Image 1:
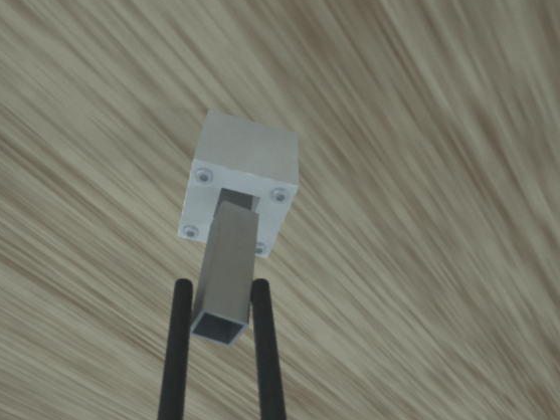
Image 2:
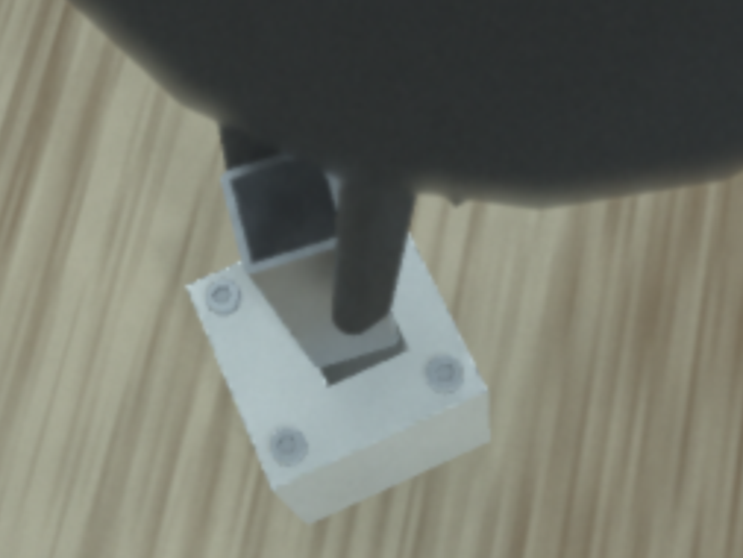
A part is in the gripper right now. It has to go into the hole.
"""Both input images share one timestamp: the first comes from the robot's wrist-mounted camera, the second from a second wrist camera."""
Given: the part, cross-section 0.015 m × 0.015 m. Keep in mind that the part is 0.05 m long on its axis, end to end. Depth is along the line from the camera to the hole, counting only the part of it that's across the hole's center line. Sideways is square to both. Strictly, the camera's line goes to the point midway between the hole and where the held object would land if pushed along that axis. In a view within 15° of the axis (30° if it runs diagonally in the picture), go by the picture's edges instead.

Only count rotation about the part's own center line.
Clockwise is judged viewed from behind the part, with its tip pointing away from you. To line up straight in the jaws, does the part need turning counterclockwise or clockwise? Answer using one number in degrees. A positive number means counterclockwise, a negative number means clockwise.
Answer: 21
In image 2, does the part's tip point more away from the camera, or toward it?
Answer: Away
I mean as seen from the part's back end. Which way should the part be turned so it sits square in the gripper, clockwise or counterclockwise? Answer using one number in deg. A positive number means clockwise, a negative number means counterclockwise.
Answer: -21
